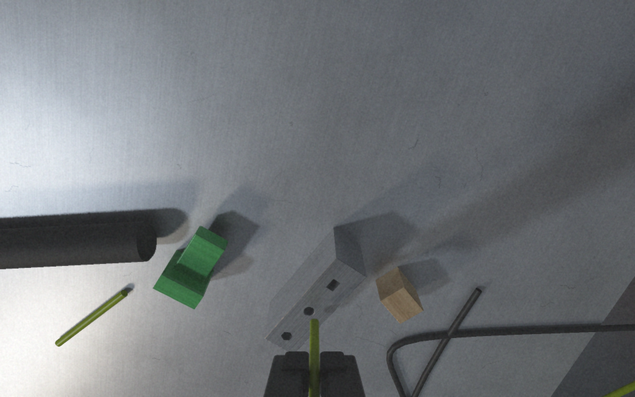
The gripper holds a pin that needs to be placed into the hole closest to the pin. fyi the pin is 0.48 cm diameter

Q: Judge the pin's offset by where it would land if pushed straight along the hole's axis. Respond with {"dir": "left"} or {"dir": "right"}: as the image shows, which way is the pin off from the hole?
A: {"dir": "right"}
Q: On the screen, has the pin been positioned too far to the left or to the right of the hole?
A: It has been positioned too far to the right.
